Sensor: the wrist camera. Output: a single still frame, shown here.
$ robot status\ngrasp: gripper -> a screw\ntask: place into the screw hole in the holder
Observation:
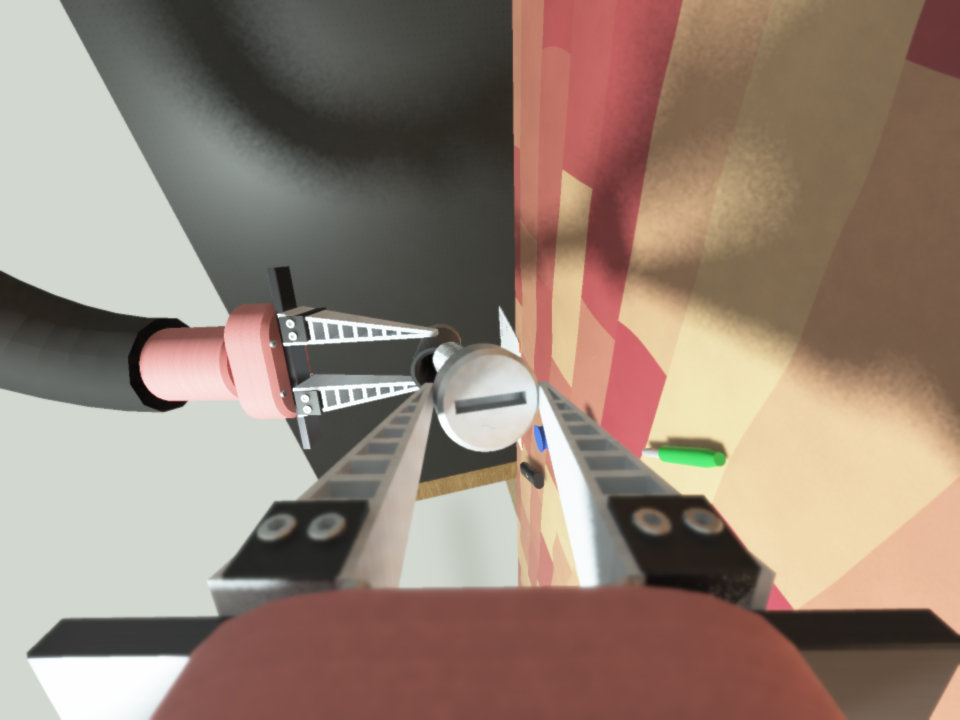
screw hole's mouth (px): (435, 371)
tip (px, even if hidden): (450, 358)
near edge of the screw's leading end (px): (451, 342)
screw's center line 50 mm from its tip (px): (467, 377)
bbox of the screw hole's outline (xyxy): [417, 354, 453, 388]
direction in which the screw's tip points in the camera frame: [-0.23, -0.17, 0.96]
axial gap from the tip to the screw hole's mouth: 6 mm
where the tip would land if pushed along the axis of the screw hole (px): (450, 355)

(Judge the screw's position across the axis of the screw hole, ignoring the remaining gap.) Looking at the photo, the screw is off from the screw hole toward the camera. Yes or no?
Yes

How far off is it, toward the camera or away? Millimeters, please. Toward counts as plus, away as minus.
+11 mm

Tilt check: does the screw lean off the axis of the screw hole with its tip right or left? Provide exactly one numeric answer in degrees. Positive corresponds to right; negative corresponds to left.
-10

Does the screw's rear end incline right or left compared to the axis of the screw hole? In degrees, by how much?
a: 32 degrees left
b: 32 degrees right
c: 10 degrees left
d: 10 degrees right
d

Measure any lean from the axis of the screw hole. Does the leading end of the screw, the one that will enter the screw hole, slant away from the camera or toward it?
away

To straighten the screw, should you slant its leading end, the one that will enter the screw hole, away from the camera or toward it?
toward
